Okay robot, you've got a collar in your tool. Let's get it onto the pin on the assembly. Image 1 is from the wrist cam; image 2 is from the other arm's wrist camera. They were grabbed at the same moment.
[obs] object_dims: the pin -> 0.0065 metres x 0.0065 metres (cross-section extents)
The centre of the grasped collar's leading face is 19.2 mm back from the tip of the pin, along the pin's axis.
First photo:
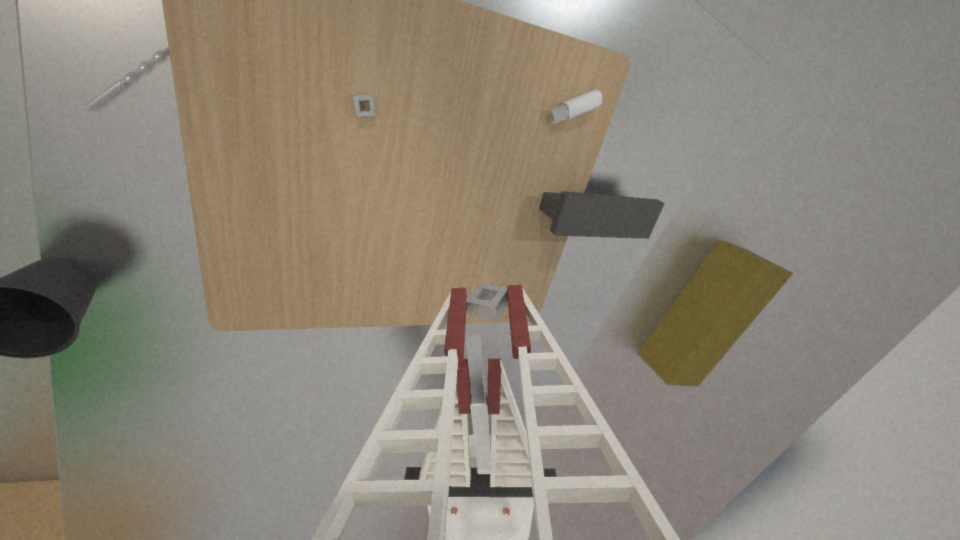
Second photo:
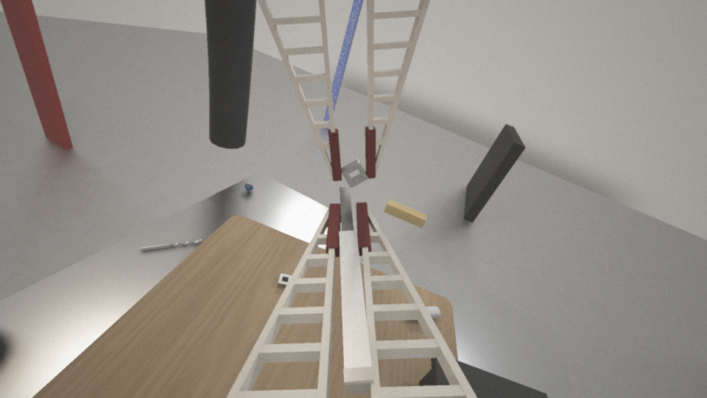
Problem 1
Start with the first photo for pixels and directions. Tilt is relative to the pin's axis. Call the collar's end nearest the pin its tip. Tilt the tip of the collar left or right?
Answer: Left
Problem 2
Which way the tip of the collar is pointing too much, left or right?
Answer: It points too much to the right.
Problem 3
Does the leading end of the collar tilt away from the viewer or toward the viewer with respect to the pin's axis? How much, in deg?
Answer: 3° toward
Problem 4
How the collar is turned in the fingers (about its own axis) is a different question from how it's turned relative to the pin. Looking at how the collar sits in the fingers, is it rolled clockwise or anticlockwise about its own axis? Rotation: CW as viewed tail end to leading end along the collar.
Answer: Clockwise
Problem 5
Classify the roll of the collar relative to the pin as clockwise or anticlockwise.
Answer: Clockwise
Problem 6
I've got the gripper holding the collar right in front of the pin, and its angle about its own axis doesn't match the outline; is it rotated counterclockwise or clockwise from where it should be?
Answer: It's rotated 25° clockwise from where it should be.
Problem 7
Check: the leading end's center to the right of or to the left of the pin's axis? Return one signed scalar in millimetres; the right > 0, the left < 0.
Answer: 8.3
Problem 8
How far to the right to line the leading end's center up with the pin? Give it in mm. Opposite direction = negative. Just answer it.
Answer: -8.3
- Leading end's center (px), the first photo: [488, 308]
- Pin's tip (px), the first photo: [473, 340]
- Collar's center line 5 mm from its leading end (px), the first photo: [487, 299]
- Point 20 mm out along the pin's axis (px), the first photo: [470, 308]
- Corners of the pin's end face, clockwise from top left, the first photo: [466, 335], [480, 335], [480, 345], [466, 345]
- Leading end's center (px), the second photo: [355, 176]
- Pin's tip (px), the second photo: [344, 191]
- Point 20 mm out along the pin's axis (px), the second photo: [343, 175]
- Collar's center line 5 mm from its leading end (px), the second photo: [354, 173]
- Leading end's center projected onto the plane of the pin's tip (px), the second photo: [357, 190]
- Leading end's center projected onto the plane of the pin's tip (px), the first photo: [490, 339]
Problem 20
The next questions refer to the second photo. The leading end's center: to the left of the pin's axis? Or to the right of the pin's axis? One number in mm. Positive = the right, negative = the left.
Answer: 8.3
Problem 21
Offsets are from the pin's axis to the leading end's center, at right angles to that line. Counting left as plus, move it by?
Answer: 8.3 mm
